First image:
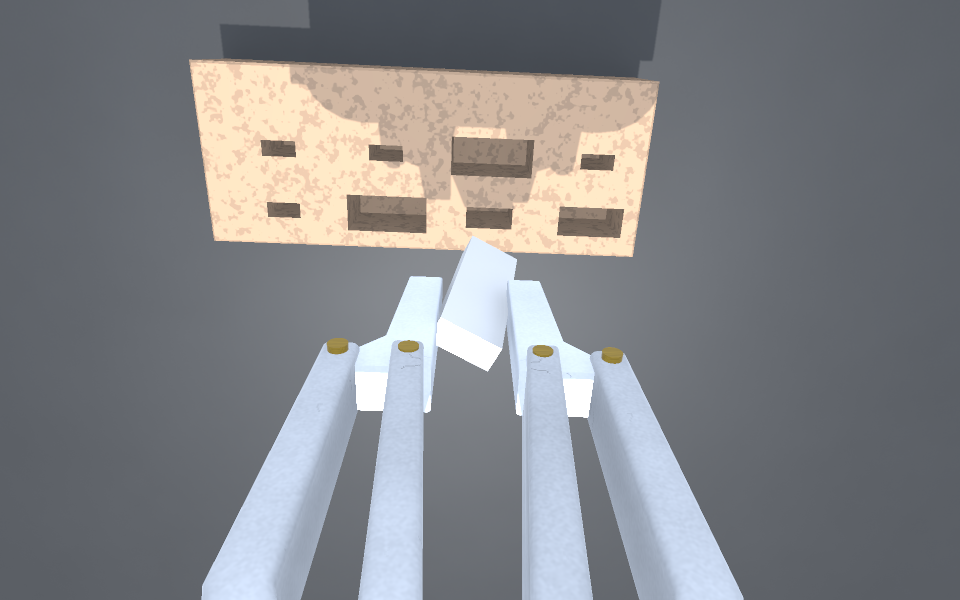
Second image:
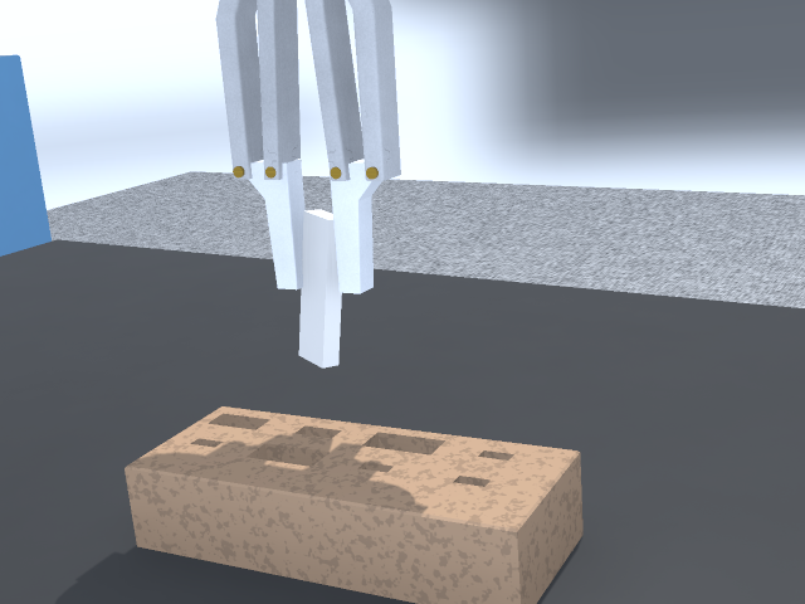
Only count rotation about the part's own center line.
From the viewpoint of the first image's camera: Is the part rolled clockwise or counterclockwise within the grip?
Clockwise
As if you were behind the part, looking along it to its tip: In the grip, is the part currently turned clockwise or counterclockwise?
Clockwise
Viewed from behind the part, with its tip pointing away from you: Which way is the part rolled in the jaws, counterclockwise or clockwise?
Clockwise
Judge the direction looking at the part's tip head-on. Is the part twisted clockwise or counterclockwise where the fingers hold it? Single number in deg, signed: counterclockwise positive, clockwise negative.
25
